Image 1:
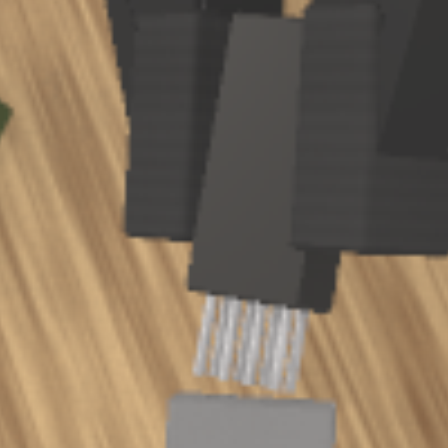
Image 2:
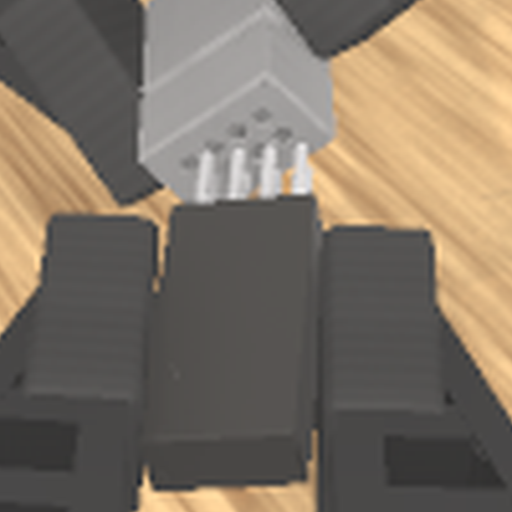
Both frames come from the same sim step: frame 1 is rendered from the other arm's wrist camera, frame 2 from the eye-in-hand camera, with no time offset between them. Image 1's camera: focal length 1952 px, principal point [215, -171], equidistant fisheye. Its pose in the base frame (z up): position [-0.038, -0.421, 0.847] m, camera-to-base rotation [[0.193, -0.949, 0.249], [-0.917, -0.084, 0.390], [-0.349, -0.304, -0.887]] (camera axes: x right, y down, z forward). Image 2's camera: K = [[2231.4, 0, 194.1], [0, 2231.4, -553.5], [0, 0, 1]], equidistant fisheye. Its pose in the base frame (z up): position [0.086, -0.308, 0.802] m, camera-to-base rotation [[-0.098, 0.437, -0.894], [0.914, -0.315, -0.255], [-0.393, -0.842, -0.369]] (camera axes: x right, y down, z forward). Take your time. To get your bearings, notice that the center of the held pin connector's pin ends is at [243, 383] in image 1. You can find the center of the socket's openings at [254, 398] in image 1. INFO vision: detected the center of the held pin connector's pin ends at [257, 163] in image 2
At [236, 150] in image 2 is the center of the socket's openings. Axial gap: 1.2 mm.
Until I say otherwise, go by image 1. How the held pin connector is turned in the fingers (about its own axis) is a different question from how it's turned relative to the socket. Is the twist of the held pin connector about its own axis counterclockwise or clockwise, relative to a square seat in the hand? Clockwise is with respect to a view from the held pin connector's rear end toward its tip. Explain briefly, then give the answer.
Across its tip, its midline runs from [202, 375] to [285, 391]
Square in the fingers, that would run from [209, 375] to [278, 390]
So it's rolled about 13° counterclockwise
Answer: counterclockwise
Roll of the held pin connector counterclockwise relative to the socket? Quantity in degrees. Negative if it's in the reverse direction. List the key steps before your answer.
Across its tip, its midline runs from [202, 375] to [285, 391]
Matched to the socket, that would run from [195, 374] to [292, 391]
So it's rolled about 29° clockwise
Answer: -29
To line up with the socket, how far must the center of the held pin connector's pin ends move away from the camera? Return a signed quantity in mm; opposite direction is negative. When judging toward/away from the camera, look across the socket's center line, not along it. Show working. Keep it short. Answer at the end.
Image 1: tip at [243, 383], socket at [254, 398]
Image 2: tip at [257, 163], socket at [236, 150]
Let g be the gap along the axis, d the offset away from image 1's camera, and s the offset to the right in image 1
s ≈ -1.0 mm
In image 1 it looks 1.3 mm out along the axis: 1.0 g + 0.05 d = 1.3
In image 2 it looks 1.7 mm across the axis (right is positive): 0.67 d - 0.74 s = 1.7
Solving: g = 1.2 mm, d = 1.4 mm
Answer: -1.4
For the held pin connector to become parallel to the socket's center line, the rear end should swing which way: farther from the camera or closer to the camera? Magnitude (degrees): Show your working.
If it were straight, the held pin connector would be seen about 88° from end-on
It's seen about 87° from end-on
Its rear end leans 88 - 87 = 1° closer to the camera, so its tip points farther from the camera
Answer: farther, 1 deg
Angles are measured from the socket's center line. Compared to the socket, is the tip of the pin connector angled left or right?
Left.
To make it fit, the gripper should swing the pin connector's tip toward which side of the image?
Right
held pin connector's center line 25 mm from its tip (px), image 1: [292, 97]
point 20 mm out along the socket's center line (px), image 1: [268, 165]
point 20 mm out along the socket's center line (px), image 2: [236, 317]
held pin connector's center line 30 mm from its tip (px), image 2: [223, 446]
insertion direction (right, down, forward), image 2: [0.01, -0.35, 0.94]
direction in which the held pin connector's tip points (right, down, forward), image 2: [0.10, -0.41, 0.91]
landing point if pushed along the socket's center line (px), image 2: [257, 154]
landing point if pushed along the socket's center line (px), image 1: [242, 397]
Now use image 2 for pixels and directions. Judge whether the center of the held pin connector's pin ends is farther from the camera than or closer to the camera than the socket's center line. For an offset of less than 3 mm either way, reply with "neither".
neither
